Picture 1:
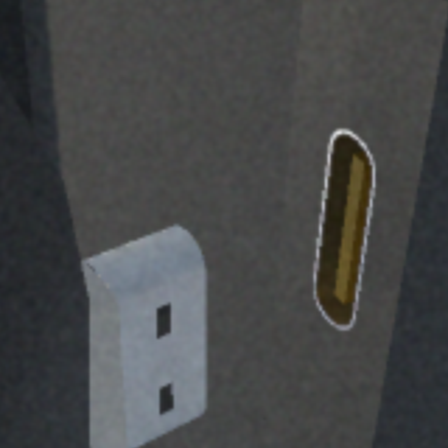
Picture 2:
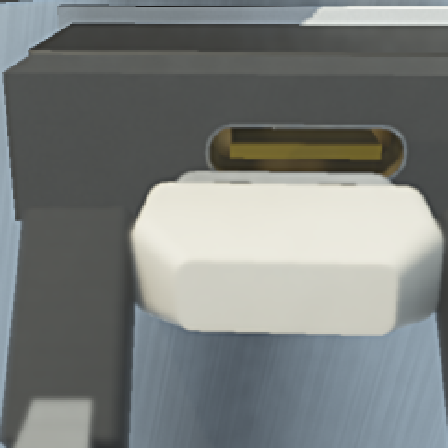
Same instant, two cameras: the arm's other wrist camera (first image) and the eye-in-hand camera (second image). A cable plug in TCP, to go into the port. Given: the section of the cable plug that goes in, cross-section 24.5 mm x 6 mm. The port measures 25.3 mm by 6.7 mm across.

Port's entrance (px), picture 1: [342, 234]
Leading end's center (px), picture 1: [189, 324]
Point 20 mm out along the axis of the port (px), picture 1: [183, 297]
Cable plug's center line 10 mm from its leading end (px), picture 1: [99, 364]
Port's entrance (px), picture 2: [306, 153]
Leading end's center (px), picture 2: [283, 198]
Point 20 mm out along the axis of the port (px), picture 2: [318, 198]
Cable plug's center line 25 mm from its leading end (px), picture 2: [285, 287]
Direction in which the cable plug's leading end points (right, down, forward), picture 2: [0.06, -0.37, 0.93]
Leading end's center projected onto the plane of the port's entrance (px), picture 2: [277, 155]
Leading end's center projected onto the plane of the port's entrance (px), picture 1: [341, 262]

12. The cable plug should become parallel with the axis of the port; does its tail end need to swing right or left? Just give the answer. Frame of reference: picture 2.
Right

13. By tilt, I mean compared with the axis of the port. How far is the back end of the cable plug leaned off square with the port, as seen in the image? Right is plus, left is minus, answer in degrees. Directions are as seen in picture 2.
-2°

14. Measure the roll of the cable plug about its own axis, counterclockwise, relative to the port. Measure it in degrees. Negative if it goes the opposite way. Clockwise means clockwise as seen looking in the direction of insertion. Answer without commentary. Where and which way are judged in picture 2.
0

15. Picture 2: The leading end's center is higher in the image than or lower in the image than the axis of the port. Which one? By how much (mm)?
Lower, 0.3 mm
